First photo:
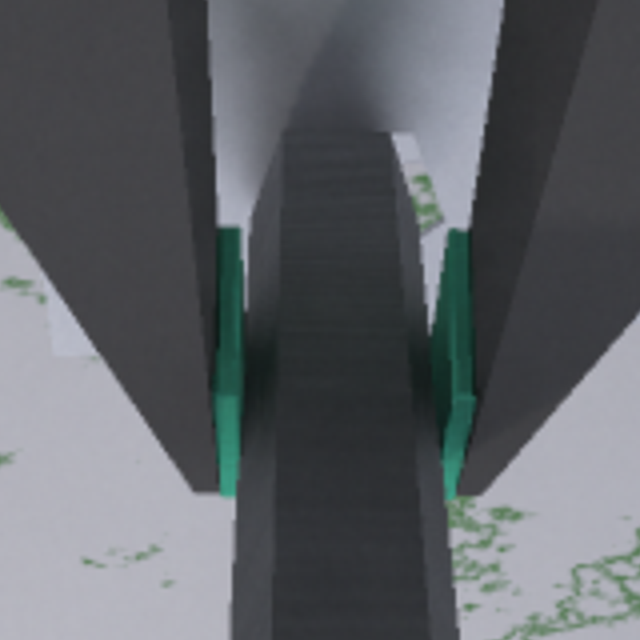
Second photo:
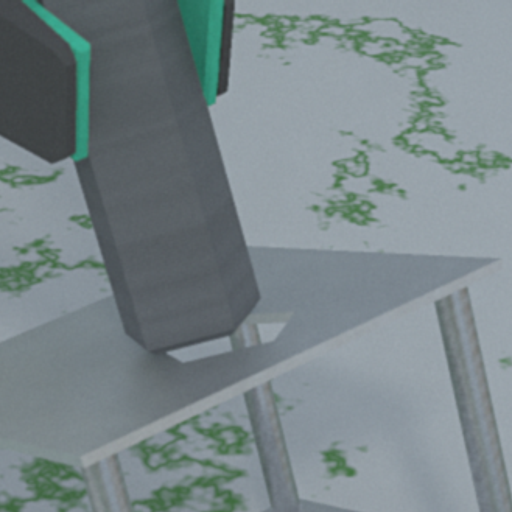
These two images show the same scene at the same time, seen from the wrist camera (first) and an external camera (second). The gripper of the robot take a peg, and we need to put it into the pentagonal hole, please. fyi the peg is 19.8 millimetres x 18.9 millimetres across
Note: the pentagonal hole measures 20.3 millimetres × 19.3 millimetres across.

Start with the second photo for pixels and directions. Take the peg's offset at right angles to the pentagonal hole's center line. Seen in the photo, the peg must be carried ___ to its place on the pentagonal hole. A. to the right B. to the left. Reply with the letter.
A

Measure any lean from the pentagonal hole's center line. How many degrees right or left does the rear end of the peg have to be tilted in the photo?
2° right.

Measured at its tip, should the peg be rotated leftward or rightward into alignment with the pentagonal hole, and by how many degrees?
Leftward, 2°

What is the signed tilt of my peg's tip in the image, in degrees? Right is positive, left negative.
2°
